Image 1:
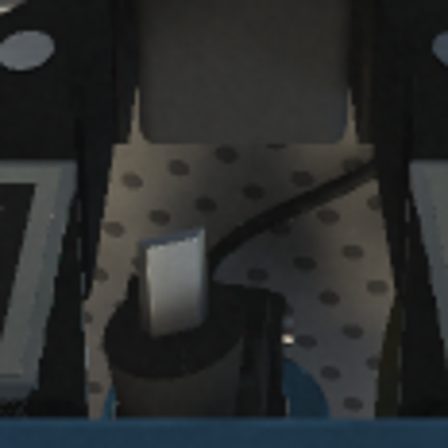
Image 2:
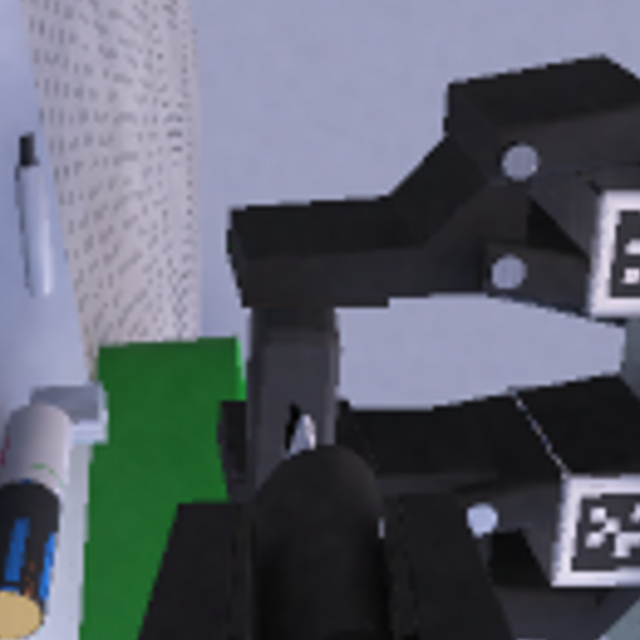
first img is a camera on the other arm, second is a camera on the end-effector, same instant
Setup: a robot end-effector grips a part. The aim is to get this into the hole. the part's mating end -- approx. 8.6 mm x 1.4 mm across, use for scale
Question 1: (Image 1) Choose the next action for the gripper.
Tilt the part's tail end 2.6 degrees away from the camera, pivoting on its leading end. Turn it 12.9 degrees counterclockwise, as seen from its tail end. Shift the part 11.6 mm right and 1.6 mm toward the camera. Then slide it straight in.
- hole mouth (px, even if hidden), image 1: (267, 115)
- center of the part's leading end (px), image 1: (171, 238)
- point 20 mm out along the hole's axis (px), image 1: (265, 235)
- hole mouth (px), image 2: (295, 439)
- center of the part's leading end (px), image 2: (297, 445)
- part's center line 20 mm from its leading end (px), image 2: (314, 555)
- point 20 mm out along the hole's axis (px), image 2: (301, 528)
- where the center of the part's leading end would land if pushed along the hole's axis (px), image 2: (291, 354)
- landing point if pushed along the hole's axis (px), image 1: (166, 106)
